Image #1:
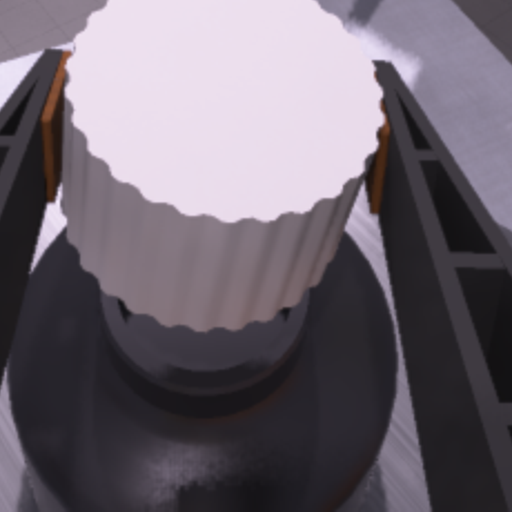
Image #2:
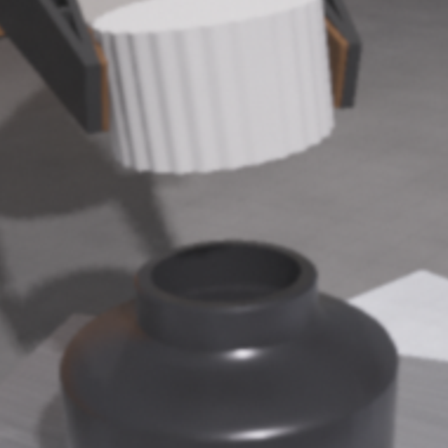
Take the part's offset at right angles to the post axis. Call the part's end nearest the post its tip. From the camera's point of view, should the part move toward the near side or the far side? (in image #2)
Toward the near side.

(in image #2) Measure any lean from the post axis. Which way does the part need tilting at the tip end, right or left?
Left

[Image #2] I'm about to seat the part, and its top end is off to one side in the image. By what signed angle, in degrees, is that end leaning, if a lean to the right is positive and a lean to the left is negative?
-6°
